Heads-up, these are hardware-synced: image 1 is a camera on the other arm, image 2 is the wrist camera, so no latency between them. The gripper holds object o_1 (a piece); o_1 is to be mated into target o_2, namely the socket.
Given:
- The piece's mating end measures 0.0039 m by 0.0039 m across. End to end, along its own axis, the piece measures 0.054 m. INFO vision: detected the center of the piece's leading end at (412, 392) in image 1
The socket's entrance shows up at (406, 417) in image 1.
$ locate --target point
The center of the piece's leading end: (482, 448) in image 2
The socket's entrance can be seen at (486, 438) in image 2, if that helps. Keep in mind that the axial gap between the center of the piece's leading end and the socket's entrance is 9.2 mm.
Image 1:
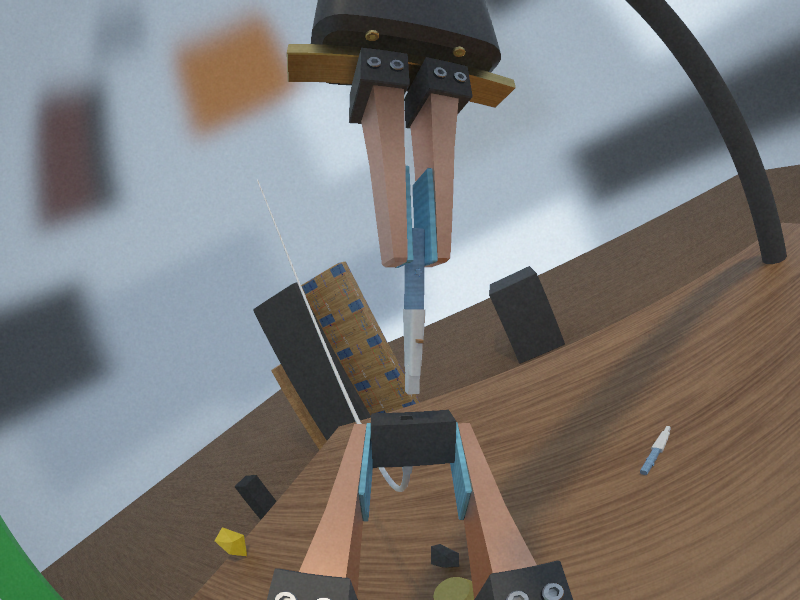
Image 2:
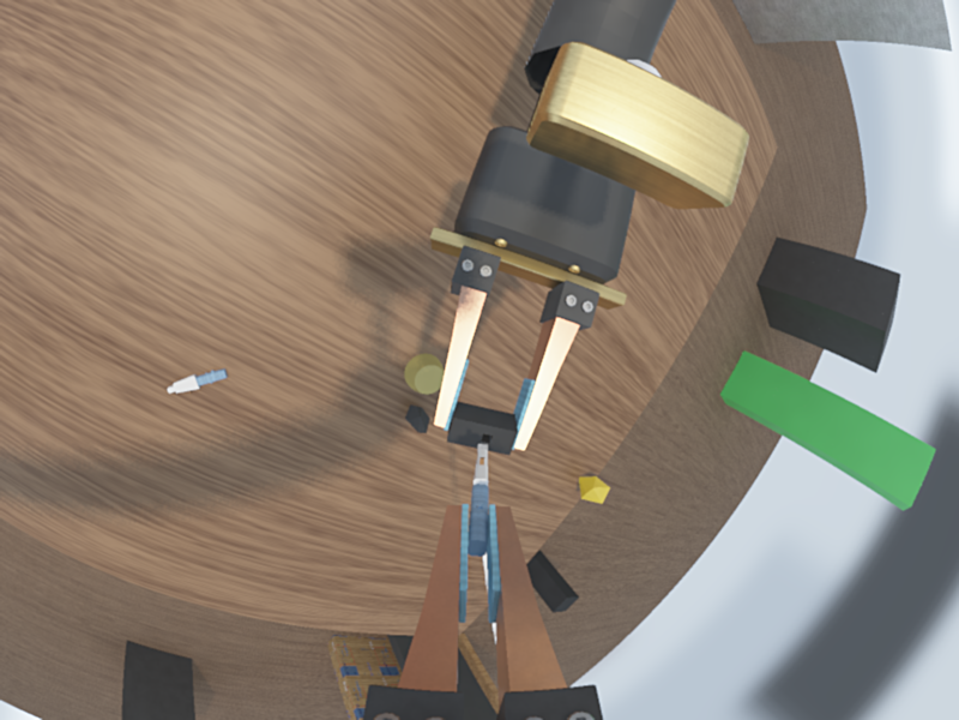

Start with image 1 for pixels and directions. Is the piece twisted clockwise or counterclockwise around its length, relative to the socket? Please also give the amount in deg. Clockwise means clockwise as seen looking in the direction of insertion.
Can't tell exactly from this view: probably between 3° counterclockwise and 39° counterclockwise. I'd look again from closer, or from another side.
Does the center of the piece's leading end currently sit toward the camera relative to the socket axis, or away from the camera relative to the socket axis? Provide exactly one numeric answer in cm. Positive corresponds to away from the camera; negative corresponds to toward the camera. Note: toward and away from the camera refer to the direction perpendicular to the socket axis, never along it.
-0.06
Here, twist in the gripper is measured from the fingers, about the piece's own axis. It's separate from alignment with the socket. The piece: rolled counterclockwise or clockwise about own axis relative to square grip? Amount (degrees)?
Hard to tell from this view: probably between 8° clockwise and 28° counterclockwise. I'd look again from closer, or from another side.
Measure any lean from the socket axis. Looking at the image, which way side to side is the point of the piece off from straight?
Left
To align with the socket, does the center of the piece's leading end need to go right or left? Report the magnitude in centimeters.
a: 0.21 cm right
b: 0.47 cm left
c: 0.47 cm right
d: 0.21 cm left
d
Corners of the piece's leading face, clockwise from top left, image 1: (404, 391), (415, 390), (419, 393), (408, 394)
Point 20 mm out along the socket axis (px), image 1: (405, 361)
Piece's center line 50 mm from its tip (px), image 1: (414, 243)
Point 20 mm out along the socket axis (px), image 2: (487, 466)
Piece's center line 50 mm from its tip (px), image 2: (477, 537)
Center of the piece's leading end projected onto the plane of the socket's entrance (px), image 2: (482, 436)
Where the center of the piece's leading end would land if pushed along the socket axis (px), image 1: (412, 418)
